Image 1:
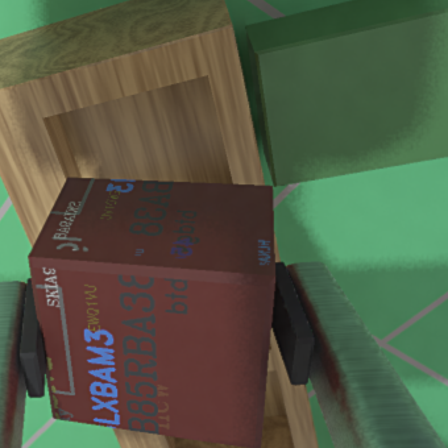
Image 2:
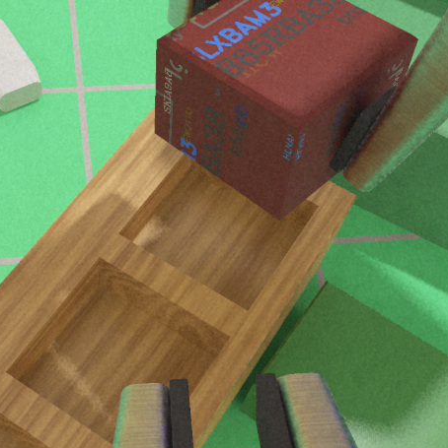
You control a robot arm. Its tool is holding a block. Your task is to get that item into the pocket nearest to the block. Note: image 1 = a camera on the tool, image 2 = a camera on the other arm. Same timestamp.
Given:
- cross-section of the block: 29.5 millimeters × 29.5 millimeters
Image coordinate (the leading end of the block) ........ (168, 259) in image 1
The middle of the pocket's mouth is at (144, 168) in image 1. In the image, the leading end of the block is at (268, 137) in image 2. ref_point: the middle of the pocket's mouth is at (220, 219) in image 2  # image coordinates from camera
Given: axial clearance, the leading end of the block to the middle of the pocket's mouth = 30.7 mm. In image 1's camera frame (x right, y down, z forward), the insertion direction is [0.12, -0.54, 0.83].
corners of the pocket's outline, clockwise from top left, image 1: (42, 118), (207, 75), (240, 216), (91, 245)
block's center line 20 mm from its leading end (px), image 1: (150, 349)
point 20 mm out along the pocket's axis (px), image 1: (143, 227)
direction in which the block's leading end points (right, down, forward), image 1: [0.26, -0.51, 0.82]
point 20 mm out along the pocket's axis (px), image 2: (236, 163)
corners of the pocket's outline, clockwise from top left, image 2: (195, 138), (318, 205), (247, 310), (118, 233)
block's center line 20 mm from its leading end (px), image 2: (285, 46)
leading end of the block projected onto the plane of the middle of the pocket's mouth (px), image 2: (238, 227)
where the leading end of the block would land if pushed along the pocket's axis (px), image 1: (164, 161)

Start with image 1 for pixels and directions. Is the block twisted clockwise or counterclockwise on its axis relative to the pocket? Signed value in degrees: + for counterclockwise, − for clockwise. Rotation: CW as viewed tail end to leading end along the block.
-13

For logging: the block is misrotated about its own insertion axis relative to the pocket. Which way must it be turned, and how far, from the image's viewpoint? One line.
counterclockwise 13 degrees

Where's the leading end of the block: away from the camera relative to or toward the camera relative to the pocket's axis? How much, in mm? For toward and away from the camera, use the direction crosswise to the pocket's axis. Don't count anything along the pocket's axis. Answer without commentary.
toward, 1.5 mm

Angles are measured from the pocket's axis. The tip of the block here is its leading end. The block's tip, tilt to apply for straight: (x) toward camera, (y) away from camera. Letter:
x

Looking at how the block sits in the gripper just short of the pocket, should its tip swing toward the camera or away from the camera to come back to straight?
Its tip should swing 2° toward the camera.

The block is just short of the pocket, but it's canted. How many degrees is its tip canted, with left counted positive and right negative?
-8°

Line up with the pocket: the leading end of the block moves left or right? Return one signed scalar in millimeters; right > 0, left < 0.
-4.0

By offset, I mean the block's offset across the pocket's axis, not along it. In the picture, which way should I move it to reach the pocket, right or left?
left

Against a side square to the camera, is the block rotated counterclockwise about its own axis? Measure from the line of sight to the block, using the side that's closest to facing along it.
yes

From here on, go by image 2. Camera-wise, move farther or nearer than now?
Farther

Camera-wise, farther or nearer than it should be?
Nearer
